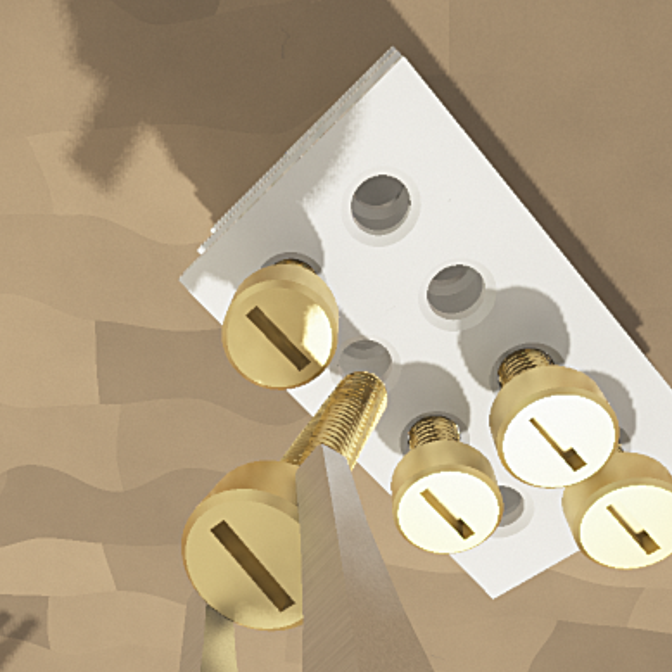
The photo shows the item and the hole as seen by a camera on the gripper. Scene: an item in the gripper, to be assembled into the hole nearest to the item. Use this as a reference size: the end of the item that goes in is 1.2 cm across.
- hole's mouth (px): (365, 368)
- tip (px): (361, 395)
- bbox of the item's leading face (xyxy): [336, 370, 387, 419]
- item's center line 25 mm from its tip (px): (337, 432)
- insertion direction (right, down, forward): [0.15, -0.50, 0.85]
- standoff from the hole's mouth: 11.1 mm
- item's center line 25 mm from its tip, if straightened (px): (362, 447)
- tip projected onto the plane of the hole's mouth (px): (361, 375)

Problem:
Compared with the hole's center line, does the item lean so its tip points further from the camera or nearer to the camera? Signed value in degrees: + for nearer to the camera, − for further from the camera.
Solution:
-7.3

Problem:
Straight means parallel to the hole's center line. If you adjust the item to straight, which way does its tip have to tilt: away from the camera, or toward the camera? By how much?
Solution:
Toward the camera, 7.3 degrees

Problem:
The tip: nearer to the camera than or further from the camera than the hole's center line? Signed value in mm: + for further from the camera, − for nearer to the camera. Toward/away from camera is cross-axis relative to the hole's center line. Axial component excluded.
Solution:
1.9

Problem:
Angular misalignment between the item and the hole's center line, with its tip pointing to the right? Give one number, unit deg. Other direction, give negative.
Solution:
11.1
